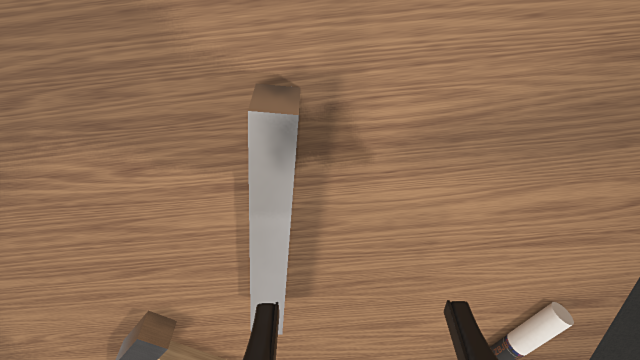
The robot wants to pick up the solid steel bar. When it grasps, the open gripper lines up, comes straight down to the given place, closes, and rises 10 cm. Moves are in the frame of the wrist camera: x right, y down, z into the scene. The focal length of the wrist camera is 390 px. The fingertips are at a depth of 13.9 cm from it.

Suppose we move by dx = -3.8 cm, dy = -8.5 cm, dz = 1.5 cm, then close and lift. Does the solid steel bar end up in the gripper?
No.

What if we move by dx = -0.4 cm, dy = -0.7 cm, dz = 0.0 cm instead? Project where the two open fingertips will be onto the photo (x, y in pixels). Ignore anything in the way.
(267, 287) and (432, 285)

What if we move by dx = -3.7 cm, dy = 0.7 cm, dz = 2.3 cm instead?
(196, 306) and (338, 304)
